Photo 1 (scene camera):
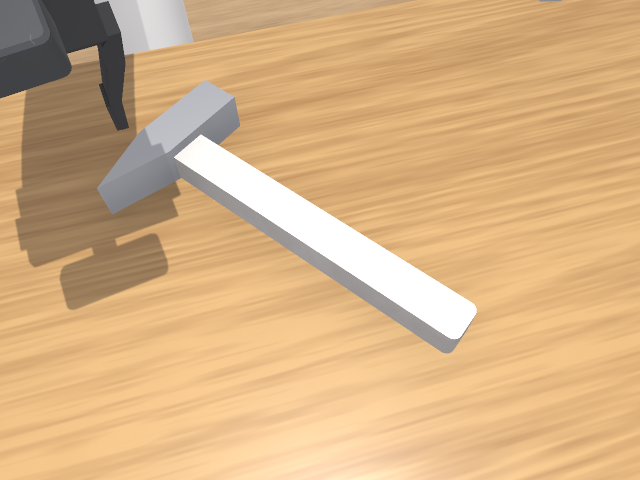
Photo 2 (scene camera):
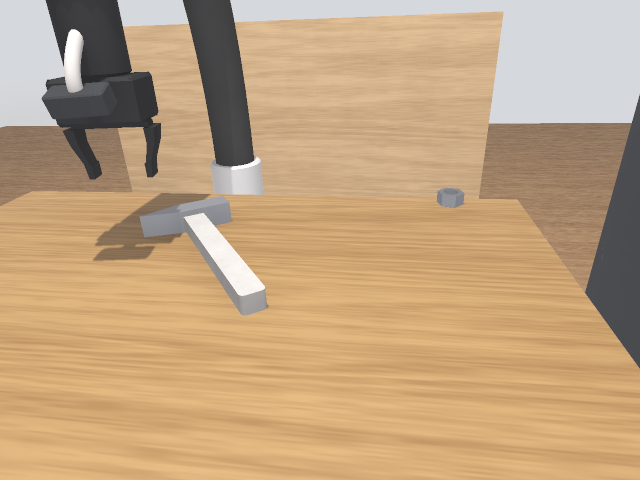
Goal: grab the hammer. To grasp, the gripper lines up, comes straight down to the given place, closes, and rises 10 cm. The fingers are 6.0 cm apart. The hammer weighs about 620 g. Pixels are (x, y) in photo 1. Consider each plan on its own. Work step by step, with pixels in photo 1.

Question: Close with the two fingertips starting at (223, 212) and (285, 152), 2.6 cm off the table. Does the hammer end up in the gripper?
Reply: Way in: clear.
Between the pads: nothing. They close 0.5 cm short of it.
Answer: No

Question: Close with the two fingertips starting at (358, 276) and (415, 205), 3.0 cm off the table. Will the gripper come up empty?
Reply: Way in: clear.
Between the pads: nothing. They close 0.8 cm short of it.
Answer: Yes

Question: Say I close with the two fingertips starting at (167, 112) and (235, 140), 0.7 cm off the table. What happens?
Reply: Way in: clear.
The fingers overlap it by 2.1 cm from their tips.
Width at the pads: 3.0 cm
Once gripped, the pads press on it about 5° from head-on.
Weight: about 620 g
Center of mass: (192, 149), 2.8 cm horizontally from the middle of where it's gripped
The pads can hold that.
Answer: It's held firmly, and lifts cleanly.
